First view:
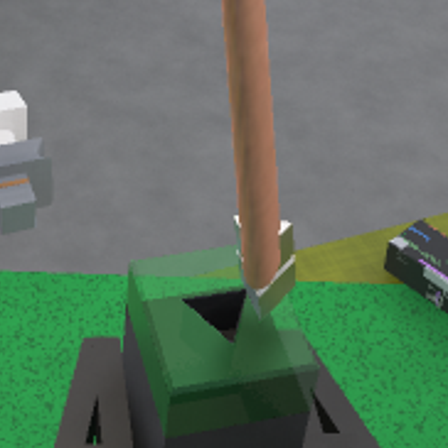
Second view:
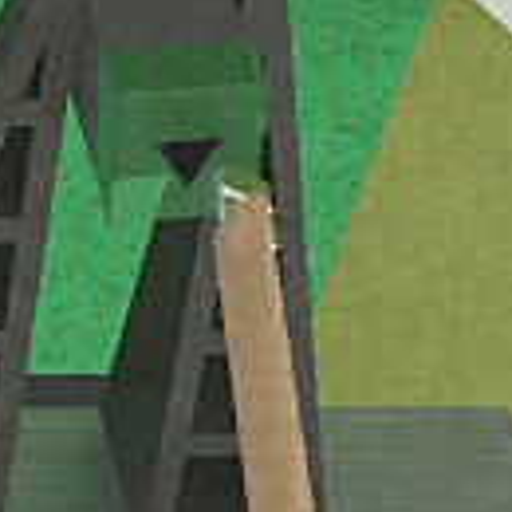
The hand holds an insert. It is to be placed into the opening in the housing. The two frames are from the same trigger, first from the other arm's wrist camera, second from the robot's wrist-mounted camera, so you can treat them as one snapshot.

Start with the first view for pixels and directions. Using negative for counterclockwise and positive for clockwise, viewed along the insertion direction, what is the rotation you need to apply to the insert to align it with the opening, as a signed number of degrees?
-27°
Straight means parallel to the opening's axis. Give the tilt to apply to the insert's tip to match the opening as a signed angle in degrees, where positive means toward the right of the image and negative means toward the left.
-9°
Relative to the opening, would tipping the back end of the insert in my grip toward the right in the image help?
Yes
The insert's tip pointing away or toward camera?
away
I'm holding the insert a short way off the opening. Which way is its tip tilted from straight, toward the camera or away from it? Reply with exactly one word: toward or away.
away
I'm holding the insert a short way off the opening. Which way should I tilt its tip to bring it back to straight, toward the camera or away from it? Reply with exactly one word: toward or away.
toward
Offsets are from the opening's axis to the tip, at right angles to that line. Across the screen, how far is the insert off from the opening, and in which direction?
3.6 mm to the right
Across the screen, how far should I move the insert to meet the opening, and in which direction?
3.6 mm to the left
